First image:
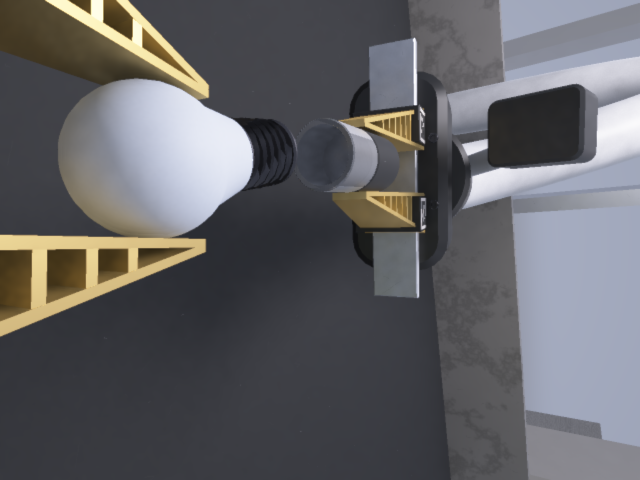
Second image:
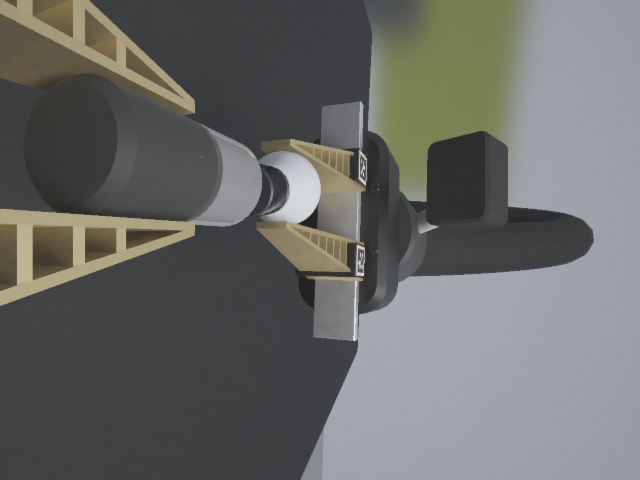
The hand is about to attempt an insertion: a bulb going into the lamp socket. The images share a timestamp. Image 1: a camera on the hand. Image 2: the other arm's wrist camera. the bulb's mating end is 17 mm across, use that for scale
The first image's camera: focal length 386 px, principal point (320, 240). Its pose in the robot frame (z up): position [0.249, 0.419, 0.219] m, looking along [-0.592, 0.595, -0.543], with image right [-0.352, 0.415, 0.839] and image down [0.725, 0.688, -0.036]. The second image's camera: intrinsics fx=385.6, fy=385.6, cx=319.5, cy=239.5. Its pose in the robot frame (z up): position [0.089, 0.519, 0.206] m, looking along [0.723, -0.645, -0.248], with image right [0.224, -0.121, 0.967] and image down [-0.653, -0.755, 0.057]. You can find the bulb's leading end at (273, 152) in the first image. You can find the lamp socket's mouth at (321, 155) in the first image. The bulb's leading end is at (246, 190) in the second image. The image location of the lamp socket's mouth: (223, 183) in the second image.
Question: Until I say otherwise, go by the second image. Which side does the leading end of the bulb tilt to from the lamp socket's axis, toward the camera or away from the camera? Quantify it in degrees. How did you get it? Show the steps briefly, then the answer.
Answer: Leading end at (246, 190)
30 mm back along its center line: (279, 189)
If it were straight, that would be at (285, 200)
The difference has a component of 8.0 px away from the camera
At about 2.45 px/mm, that's 8.0 / 2.45 = 3.3 mm
Its rear end leans asin(3.3 / 30) = 6° that way, so its leading end points toward the camera
Answer: 6° toward
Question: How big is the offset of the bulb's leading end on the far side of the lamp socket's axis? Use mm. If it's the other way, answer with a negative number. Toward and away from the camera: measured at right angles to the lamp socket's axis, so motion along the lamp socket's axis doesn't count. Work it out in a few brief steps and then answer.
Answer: The second image: leading end at (246, 190), lamp socket at (223, 183)
The first image: leading end at (273, 152), lamp socket at (321, 155)
Let g be the gap along the axis, d the offset away from the second image's camera, and s the offset downward in the second image
s ≈ 0.3 mm
In the second image it looks 7.0 mm out along the axis: 0.53 g - 0.84 d = 7.0
In the first image it looks 12.5 mm out along the axis: 0.5 g + 0.76 d + 0.42 s = 12.5
Solving: g = 19.1 mm, d = 3.7 mm
Answer: 3.7
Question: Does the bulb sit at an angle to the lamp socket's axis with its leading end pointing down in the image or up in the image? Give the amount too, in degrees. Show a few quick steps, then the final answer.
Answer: Leading end at (246, 190)
30 mm back along its center line: (279, 189)
If it were straight, that would be at (285, 200)
The difference has a component of 9.3 px up in the image
At about 2.67 px/mm, that's 9.3 / 2.67 = 3.5 mm
Its rear end leans asin(3.5 / 30) = 7° that way, so its leading end points down in the image
Answer: 7° down
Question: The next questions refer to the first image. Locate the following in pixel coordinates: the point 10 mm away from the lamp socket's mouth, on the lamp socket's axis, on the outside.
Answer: (303, 151)
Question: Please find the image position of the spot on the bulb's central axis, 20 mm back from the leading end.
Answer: (214, 157)
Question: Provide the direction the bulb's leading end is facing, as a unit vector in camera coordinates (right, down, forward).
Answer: [0.55, -0.24, 0.80]
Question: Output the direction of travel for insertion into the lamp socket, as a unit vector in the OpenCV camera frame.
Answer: [0.49, -0.10, 0.86]
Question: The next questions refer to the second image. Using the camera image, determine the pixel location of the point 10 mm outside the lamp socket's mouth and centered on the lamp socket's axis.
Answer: (243, 188)
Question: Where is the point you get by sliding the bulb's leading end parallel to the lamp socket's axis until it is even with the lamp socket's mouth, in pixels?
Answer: (210, 181)
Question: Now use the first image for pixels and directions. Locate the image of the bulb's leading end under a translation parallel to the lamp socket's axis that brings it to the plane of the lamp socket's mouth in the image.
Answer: (310, 158)
